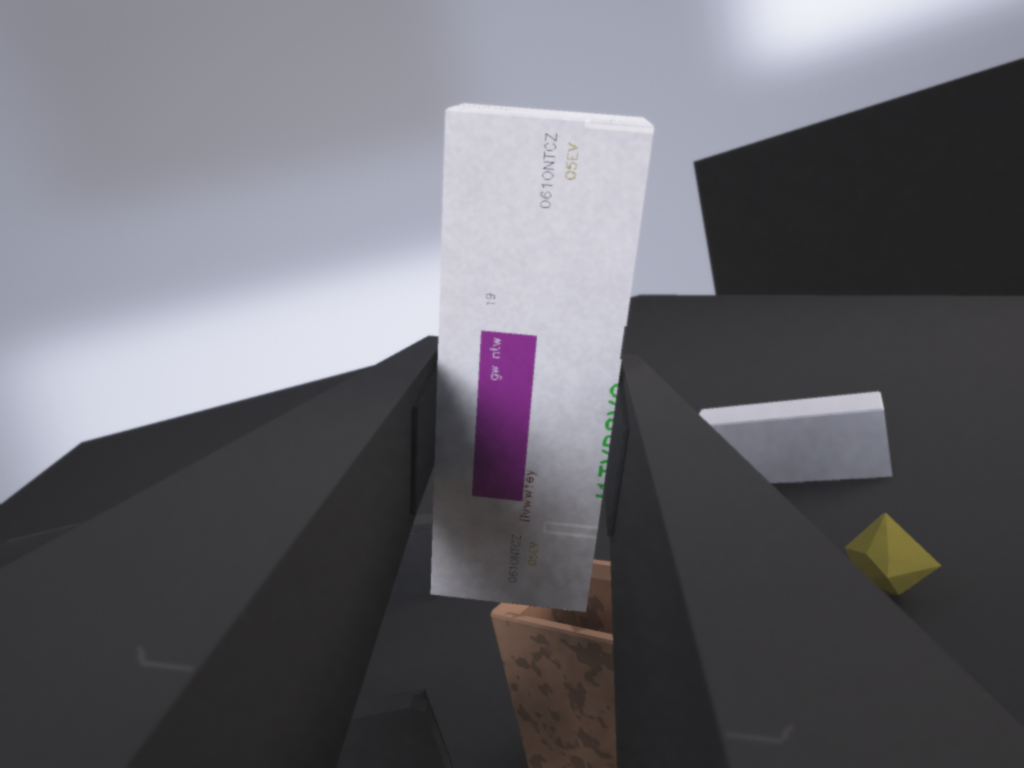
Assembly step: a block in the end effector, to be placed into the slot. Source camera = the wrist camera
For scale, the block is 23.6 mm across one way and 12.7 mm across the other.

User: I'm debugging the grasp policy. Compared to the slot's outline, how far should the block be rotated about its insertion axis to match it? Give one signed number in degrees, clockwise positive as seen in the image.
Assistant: 33°
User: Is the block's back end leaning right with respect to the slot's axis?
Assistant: yes
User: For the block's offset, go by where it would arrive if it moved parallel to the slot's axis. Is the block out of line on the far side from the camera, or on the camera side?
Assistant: On the camera side, 12.9 mm.
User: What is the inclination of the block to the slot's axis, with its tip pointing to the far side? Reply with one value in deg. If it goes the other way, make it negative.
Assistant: 14
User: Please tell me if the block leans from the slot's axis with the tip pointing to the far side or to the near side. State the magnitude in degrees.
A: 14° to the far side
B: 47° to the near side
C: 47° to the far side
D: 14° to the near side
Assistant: A
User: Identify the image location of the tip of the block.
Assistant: (511, 577)
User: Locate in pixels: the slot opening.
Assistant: (599, 594)
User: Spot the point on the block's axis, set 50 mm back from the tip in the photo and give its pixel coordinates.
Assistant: (537, 270)
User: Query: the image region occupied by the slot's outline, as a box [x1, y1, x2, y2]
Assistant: [515, 564, 688, 633]
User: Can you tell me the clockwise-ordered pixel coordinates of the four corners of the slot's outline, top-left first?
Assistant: (515, 606), (564, 564), (688, 583), (644, 633)
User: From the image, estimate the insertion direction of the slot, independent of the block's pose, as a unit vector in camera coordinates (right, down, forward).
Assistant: [0.22, 0.96, 0.19]
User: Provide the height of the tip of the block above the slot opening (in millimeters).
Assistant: 13.3 mm
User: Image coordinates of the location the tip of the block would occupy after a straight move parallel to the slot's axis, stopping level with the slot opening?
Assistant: (529, 651)
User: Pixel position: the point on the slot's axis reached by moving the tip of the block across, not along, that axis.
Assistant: (585, 527)
